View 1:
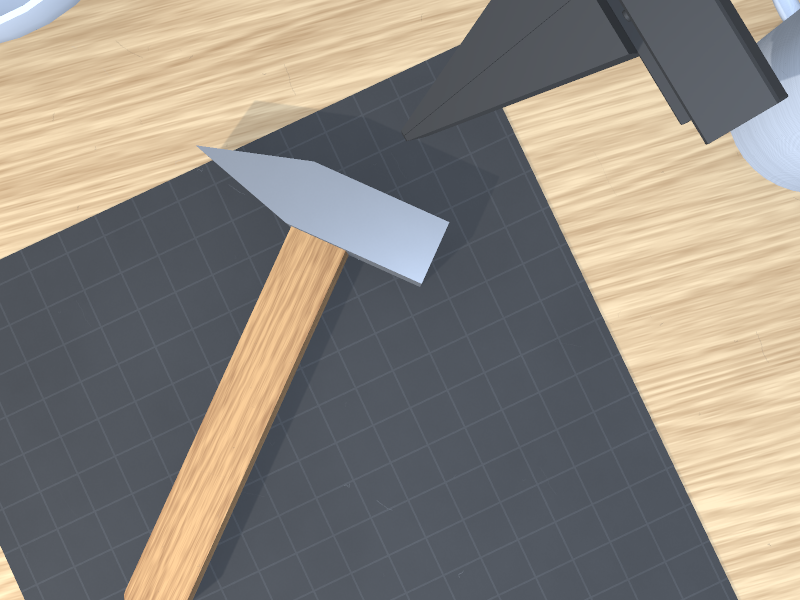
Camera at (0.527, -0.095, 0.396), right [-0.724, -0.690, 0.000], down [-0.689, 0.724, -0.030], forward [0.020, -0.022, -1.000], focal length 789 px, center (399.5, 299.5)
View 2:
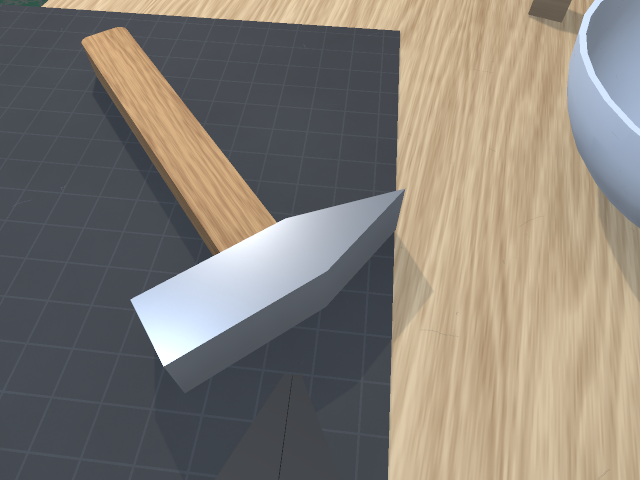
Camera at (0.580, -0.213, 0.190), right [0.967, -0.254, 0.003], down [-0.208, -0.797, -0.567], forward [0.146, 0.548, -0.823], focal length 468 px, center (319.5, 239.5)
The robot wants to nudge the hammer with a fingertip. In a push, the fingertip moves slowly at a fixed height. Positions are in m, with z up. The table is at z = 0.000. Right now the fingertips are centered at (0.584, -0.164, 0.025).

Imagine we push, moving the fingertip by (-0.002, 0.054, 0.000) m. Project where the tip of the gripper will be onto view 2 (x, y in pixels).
(258, 266)

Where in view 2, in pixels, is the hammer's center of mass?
(255, 268)

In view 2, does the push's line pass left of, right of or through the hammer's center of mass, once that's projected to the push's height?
Through it

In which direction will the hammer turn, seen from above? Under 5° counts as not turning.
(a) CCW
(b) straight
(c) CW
b

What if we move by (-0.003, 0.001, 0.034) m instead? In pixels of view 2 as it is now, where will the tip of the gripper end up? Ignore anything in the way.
(278, 359)
